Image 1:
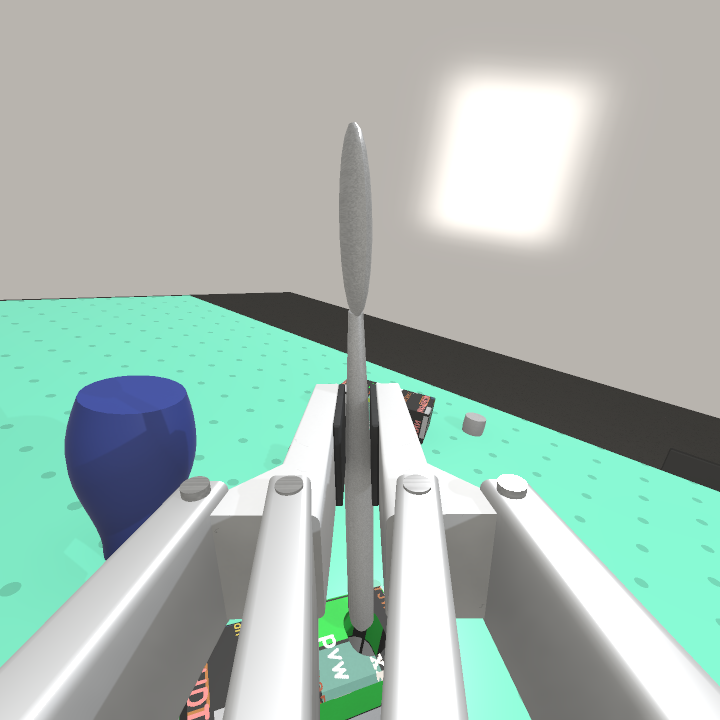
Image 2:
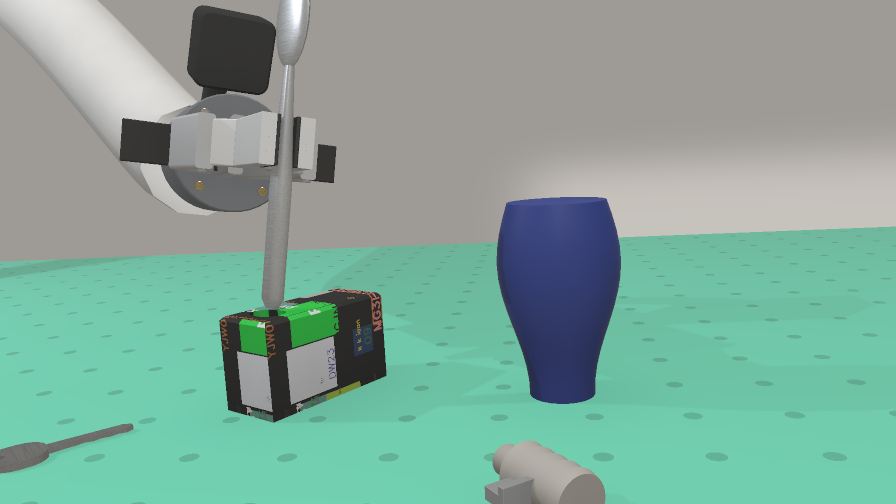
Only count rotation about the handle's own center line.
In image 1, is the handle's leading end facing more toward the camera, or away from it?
Away
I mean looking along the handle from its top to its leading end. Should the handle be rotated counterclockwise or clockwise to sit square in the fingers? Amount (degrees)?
Clockwise, 11°
